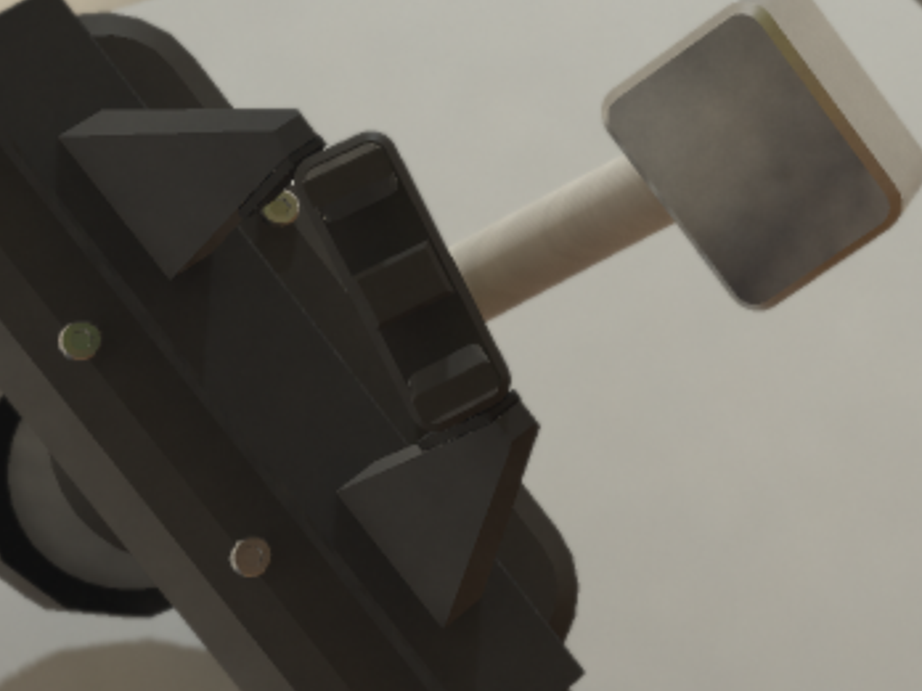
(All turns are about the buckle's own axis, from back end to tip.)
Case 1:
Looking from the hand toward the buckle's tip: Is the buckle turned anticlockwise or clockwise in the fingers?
Anticlockwise
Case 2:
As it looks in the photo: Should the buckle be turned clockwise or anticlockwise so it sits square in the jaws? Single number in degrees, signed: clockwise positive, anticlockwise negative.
-10.1
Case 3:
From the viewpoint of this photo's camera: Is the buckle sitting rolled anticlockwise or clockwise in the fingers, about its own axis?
Clockwise
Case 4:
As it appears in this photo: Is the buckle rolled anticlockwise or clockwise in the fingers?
Clockwise
